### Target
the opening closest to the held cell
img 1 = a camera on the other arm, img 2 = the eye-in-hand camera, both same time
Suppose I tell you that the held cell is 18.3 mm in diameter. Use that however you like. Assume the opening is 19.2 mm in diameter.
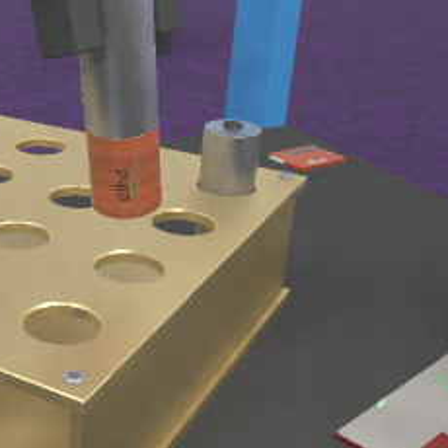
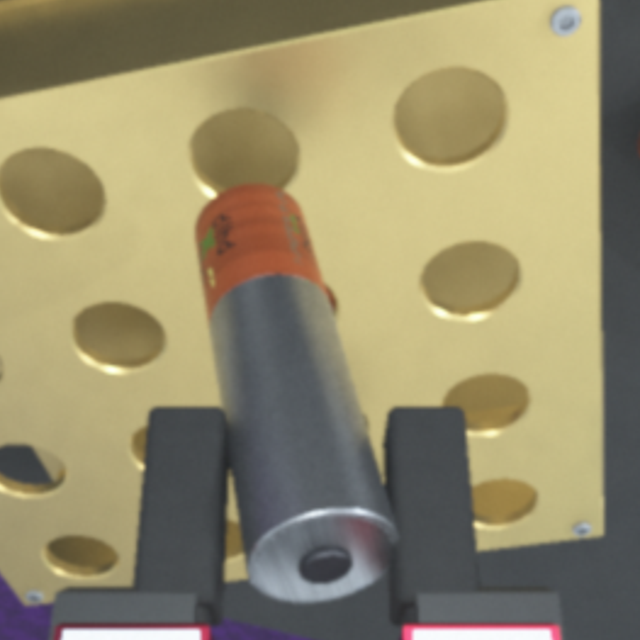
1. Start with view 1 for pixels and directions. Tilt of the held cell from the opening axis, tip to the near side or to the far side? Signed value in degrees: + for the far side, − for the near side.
7.9
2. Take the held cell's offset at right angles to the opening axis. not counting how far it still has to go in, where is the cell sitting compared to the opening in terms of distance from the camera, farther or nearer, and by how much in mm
nearer, 1 mm
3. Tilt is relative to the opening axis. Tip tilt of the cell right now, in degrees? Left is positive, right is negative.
-6.3°
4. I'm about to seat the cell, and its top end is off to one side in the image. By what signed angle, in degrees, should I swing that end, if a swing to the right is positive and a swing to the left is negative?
6.3°
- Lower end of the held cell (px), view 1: (126, 202)
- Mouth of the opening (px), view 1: (129, 266)
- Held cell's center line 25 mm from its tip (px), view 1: (121, 116)
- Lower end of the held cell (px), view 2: (249, 229)
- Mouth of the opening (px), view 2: (244, 159)
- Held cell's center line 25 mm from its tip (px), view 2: (272, 330)
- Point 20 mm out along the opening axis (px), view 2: (238, 226)
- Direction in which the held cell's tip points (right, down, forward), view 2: [-0.18, -0.68, 0.71]
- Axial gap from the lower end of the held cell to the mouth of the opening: 19 mm
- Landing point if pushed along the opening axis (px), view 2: (254, 164)
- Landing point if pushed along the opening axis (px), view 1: (122, 267)
